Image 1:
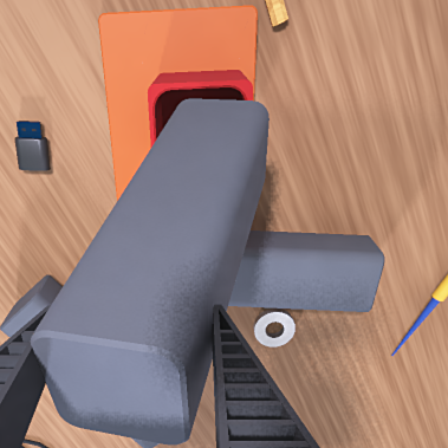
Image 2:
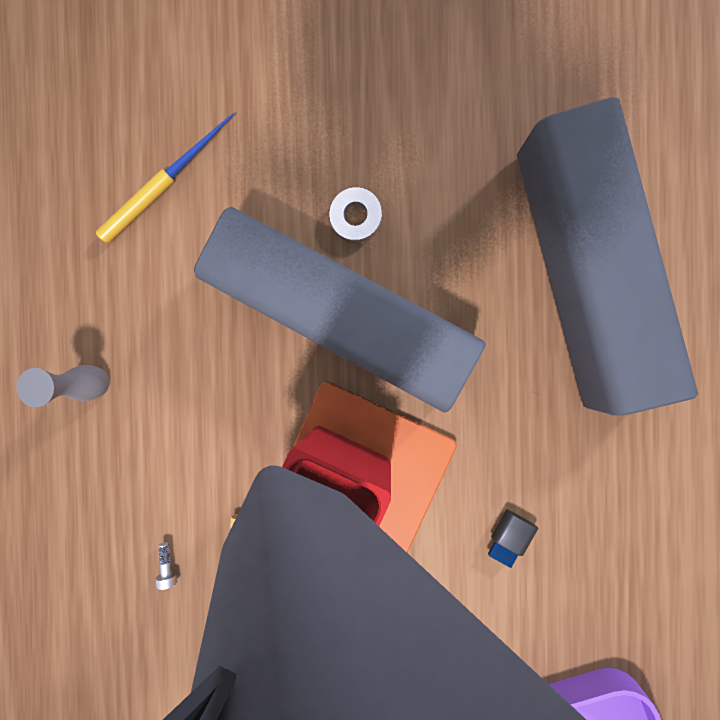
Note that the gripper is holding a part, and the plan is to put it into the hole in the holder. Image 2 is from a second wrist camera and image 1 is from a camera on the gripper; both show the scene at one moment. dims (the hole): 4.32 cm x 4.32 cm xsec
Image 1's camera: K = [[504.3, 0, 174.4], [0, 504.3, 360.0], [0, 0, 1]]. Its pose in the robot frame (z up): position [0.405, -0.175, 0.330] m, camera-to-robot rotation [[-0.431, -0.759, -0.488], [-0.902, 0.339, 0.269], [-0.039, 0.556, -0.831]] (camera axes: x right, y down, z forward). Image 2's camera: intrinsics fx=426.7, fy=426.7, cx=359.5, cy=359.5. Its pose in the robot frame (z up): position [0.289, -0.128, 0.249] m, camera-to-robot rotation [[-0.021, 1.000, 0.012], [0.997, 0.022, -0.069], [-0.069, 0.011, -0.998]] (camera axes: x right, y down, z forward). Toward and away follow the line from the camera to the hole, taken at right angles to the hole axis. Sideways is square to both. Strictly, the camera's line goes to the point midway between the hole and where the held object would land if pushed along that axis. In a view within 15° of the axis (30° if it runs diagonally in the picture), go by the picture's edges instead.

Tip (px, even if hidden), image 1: (222, 146)
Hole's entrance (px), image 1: (200, 139)
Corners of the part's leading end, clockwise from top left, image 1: (178, 100), (267, 103), (262, 188), (183, 183)
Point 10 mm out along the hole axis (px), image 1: (200, 143)
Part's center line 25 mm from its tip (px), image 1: (210, 173)
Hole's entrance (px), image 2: (319, 520)
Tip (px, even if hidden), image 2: (288, 529)
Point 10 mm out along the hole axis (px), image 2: (315, 530)
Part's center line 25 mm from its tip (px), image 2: (294, 549)
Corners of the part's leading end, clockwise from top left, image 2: (265, 463), (352, 500), (312, 596), (218, 560)
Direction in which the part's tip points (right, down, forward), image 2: [-0.24, 0.11, 0.96]
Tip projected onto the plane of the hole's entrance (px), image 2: (299, 511)
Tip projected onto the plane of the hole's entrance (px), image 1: (220, 138)
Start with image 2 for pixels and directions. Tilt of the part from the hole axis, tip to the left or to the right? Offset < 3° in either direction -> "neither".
Left
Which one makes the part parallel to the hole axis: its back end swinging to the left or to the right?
Left
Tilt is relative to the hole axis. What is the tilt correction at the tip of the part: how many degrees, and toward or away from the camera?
14.6° toward the camera
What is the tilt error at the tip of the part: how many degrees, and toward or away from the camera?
14.6° away from the camera
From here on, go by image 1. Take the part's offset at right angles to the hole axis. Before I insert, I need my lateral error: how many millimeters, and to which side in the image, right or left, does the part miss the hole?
9.6 mm, right
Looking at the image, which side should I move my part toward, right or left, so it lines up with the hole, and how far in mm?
Left, 9.6 mm
